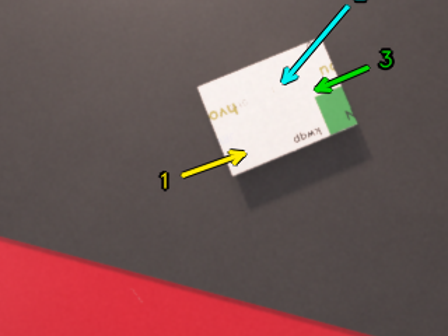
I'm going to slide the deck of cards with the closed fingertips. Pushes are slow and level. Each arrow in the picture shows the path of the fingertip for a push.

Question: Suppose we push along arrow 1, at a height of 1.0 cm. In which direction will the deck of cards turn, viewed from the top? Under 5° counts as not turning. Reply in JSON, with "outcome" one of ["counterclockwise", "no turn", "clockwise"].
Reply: {"outcome": "counterclockwise"}
